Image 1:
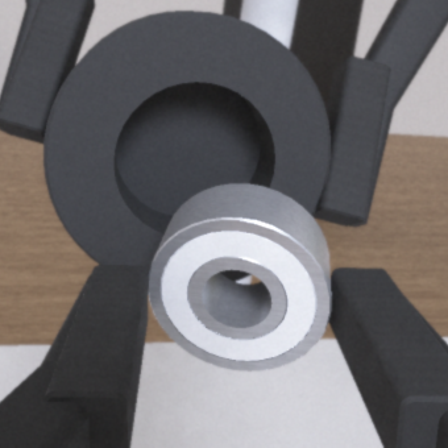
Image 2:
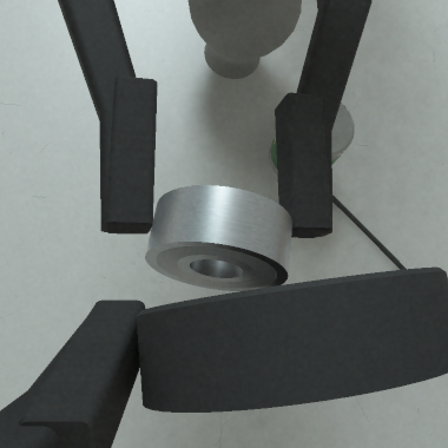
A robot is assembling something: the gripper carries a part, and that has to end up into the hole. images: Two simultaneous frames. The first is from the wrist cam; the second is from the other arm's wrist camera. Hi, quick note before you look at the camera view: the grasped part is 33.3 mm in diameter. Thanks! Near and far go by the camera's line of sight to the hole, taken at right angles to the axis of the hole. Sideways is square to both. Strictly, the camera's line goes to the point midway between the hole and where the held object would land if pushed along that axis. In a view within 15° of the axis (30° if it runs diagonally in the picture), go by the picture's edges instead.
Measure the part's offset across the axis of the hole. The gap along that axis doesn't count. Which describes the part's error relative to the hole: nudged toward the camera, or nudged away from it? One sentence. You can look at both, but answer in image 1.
It's nudged away from the camera.
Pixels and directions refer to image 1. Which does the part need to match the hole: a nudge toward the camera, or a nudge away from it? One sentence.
It needs a nudge toward the camera.
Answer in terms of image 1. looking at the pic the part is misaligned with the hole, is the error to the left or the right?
to the right
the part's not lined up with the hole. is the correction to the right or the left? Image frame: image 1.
to the left
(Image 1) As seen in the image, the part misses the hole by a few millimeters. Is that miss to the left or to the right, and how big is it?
To the right, 1 mm
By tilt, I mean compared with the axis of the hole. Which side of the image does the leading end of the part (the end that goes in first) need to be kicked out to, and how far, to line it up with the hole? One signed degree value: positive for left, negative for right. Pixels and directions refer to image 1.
20°
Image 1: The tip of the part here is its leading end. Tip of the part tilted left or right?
Right
